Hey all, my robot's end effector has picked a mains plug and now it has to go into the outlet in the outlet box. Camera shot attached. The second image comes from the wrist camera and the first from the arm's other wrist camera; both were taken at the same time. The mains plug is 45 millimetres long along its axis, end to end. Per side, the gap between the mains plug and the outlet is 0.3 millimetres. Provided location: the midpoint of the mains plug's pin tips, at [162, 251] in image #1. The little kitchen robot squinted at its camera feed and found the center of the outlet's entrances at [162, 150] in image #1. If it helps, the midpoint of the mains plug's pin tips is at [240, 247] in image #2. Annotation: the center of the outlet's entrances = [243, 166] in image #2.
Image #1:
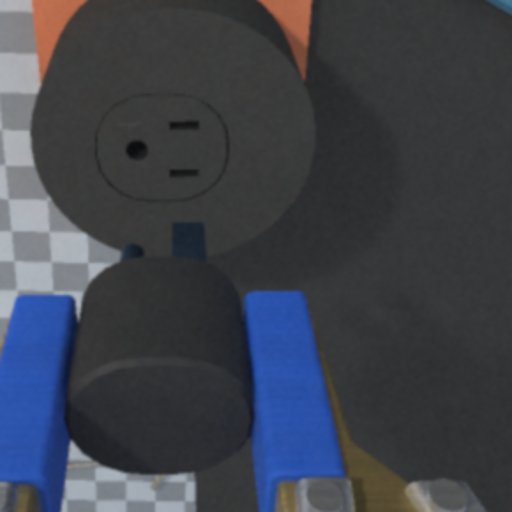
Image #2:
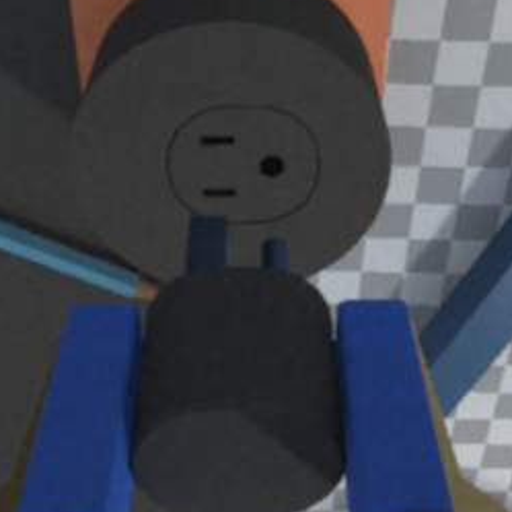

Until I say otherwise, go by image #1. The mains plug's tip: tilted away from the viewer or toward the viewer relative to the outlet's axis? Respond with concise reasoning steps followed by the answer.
If it were straight, the mains plug would be seen about 36° from end-on
It's seen about 35° from end-on
Its back end leans 36 - 35 = 1° toward the viewer, so its tip points away from the viewer
Answer: away

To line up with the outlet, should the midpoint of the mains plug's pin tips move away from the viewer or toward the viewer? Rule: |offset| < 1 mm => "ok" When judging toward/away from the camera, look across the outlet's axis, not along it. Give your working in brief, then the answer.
Image #1: tip at [162, 251], outlet at [162, 150]
Image #2: tip at [240, 247], outlet at [243, 166]
Let g be the gap along the axis, d the offset away from image #1's camera, and s the offset to the right in image #1
s ≈ 0.4 mm
In image #1 it looks 20.4 mm out along the axis: 0.48 g + 0.88 d = 20.4
In image #2 it looks 13.7 mm out along the axis: 0.55 g - 0.84 d - 0.01 s = 13.7
Solving: g = 32.9 mm, d = 5.2 mm
Answer: toward

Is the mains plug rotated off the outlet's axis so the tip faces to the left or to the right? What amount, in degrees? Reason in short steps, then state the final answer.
Tip at [162, 251]
30 mm back along its center line: [160, 355]
If it were straight, that would be at [160, 359]
The difference has a component of 0.2 px to the left
At about 6.03 px/mm, that's 0.2 / 6.03 = 0.0 mm
Its back end leans asin(0.0 / 30) = 0° that way
Answer: 0 degrees

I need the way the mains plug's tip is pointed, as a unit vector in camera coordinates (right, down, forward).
[-0.01, -0.49, 0.87]

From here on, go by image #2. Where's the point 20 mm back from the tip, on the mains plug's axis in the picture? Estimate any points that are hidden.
[239, 331]

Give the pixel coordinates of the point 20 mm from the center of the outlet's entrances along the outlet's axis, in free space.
[242, 225]

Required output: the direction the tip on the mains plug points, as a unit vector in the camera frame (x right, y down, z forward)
[-0.01, -0.57, 0.82]

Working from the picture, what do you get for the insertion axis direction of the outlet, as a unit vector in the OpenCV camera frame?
[-0.01, -0.54, 0.84]

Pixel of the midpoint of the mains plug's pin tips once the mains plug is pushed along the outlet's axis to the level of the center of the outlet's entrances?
[241, 145]

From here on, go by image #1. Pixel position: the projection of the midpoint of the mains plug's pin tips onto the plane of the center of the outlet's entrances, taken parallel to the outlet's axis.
[163, 169]

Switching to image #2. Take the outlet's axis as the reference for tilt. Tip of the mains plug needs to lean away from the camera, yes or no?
Yes

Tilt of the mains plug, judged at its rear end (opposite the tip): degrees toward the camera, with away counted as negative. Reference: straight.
-2°
